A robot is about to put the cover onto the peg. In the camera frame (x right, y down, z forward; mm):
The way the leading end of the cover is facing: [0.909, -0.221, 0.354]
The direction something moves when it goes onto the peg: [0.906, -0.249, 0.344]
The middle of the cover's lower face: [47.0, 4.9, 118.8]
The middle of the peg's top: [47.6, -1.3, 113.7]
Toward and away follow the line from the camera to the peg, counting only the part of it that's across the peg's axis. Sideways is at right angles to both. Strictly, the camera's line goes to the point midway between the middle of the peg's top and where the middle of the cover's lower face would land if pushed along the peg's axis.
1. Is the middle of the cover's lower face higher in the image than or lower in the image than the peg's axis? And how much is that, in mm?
5 mm lower

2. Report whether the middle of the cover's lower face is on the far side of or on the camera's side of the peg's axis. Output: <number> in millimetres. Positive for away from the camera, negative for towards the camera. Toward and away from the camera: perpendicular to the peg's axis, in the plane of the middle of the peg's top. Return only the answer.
6

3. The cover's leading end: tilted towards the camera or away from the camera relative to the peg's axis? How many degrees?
0.9° away

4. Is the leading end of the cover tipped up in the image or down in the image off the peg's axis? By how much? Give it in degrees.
1.4° down
